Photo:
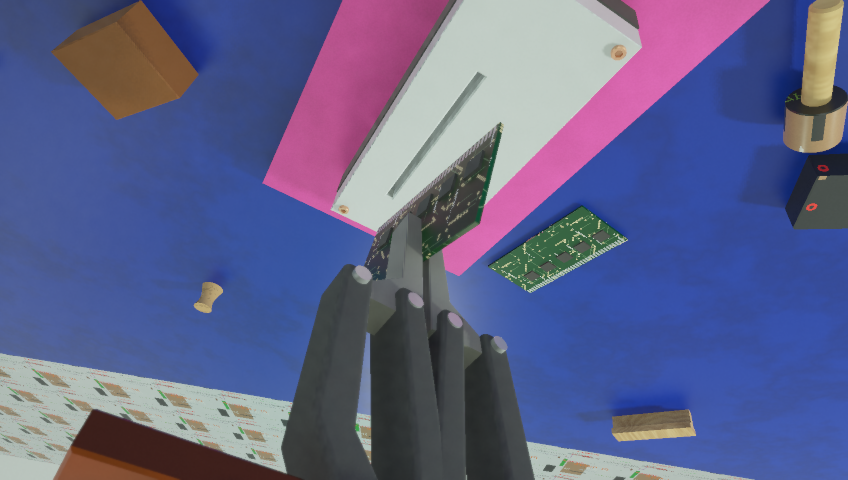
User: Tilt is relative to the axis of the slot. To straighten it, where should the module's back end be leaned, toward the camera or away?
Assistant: It should be leaned toward the camera.

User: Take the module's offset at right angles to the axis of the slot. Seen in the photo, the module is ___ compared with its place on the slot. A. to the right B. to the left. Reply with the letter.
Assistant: A

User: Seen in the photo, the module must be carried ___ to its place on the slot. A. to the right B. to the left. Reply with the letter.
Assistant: B

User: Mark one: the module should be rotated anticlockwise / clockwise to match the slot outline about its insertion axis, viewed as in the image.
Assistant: anticlockwise

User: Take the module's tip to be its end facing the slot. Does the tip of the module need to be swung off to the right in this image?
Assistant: No.

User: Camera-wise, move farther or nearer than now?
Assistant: Farther

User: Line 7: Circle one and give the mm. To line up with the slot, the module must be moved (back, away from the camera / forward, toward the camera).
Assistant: Back, away from the camera, 17.5 mm

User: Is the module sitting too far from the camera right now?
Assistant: No
